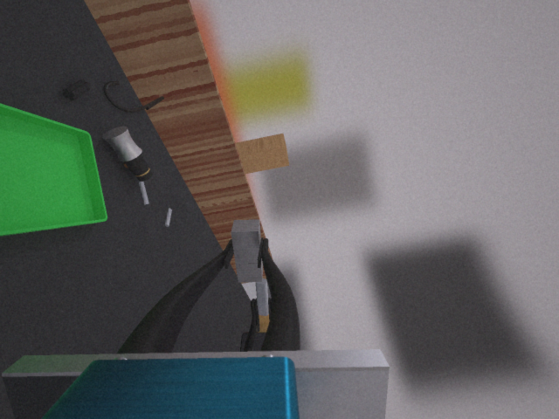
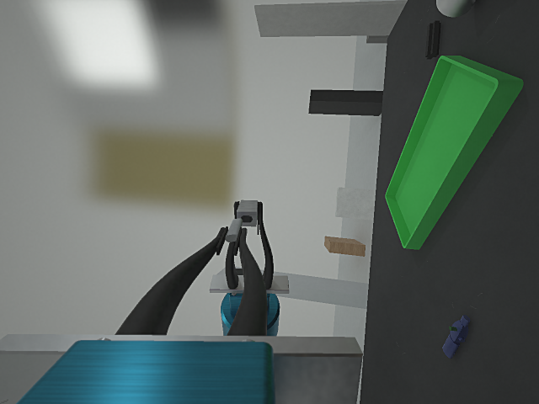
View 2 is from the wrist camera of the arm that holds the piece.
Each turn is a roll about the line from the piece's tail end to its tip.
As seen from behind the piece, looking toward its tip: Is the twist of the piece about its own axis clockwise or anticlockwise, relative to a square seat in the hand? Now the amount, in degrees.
10 degrees anticlockwise
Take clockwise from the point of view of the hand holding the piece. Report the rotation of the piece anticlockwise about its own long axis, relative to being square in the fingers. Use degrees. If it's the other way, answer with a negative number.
+10
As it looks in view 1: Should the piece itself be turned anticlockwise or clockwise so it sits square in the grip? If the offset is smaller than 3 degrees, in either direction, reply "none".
Anticlockwise
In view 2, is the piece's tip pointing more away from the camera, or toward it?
Away
